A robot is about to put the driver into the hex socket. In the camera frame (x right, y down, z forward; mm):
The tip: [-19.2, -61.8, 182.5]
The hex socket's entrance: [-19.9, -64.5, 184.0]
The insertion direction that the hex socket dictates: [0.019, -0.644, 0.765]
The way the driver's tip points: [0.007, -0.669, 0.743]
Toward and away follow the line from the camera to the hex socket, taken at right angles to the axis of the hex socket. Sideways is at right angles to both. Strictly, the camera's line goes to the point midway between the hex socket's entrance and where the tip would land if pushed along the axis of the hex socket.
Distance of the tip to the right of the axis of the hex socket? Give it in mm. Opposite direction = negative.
+1.1
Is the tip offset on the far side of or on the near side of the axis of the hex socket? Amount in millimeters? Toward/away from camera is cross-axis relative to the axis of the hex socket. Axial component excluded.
Far side, 0.9 mm
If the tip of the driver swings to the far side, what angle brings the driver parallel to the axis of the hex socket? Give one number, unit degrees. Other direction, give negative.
+2
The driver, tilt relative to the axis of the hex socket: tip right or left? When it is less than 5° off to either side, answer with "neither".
neither
